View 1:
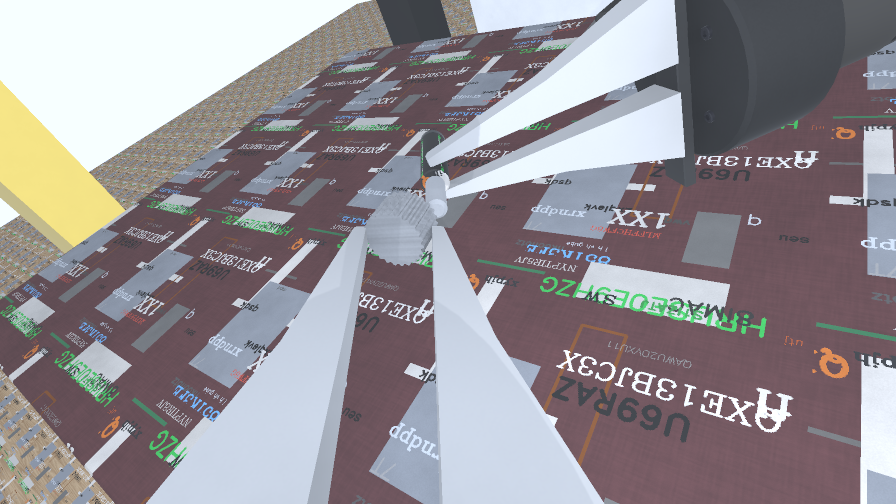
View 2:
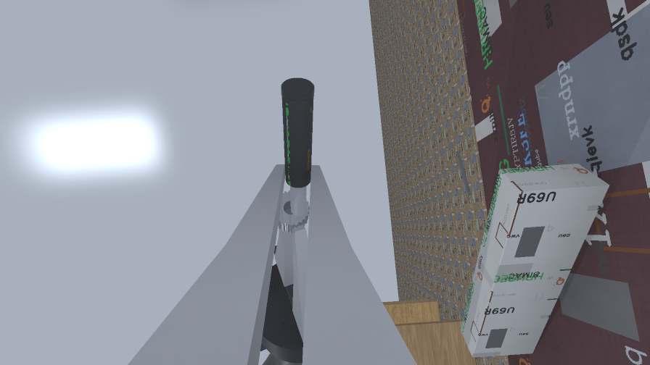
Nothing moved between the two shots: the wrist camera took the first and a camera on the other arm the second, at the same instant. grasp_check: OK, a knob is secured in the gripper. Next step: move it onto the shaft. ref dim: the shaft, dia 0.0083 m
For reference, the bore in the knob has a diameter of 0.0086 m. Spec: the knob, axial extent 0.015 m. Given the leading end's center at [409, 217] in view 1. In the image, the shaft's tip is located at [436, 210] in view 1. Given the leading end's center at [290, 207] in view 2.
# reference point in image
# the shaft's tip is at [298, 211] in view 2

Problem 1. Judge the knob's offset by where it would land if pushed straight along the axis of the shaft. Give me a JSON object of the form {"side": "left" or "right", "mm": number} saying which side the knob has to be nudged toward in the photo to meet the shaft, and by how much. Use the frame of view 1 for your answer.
{"side": "right", "mm": 10}

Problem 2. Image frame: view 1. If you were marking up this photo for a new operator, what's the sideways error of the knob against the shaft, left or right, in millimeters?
Left, 10 mm

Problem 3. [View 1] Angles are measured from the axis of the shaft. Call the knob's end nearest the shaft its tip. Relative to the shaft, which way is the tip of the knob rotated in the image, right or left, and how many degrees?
Right, 20 degrees

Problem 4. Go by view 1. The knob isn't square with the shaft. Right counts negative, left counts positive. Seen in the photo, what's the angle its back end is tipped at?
20°

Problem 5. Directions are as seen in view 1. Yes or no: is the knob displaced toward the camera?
Yes

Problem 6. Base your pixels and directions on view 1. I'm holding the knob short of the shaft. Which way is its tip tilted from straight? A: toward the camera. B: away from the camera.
A

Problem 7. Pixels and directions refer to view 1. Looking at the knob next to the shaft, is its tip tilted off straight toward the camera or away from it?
Its tip is tilted off toward the camera.
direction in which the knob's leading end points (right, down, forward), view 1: [0.30, -0.59, 0.75]
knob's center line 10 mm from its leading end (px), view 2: [290, 213]
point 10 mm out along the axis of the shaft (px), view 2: [298, 222]
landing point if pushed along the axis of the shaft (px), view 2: [290, 199]
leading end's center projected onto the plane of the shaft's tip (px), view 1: [409, 207]

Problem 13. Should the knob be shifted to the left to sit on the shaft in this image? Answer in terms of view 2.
No

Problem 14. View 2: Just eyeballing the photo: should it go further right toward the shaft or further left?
It should go further right.
